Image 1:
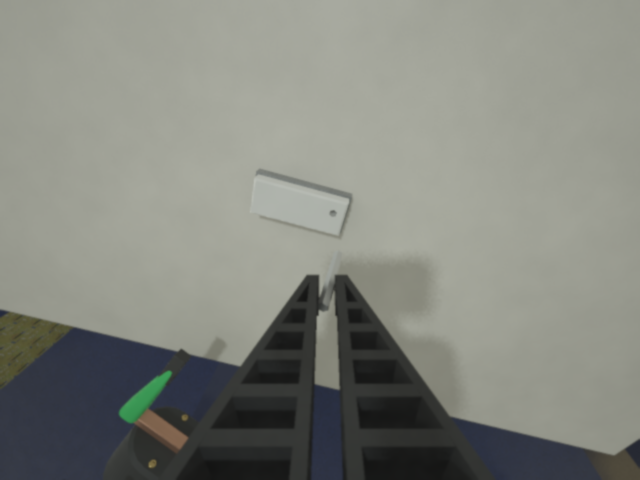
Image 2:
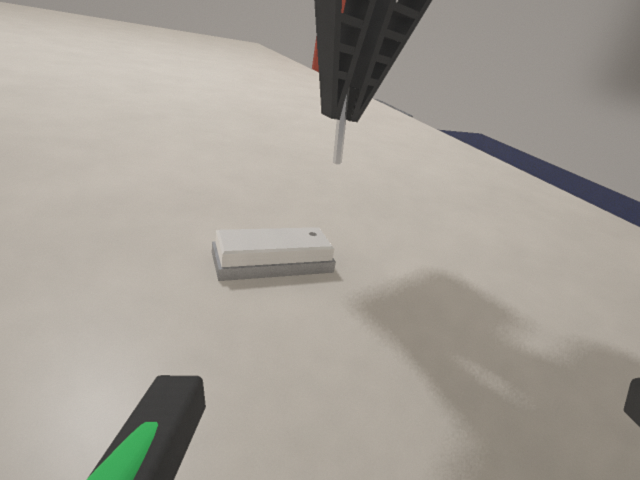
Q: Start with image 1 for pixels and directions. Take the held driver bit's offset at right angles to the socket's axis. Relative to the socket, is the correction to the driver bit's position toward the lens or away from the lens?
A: Toward the lens
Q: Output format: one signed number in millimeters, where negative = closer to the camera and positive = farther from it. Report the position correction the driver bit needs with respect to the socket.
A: -2.5
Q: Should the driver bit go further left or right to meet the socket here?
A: left
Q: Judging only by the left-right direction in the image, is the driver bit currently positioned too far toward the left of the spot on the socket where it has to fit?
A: No
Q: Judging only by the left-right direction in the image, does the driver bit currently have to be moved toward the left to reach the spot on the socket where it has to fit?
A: Yes
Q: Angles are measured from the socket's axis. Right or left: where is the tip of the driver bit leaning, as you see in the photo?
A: right
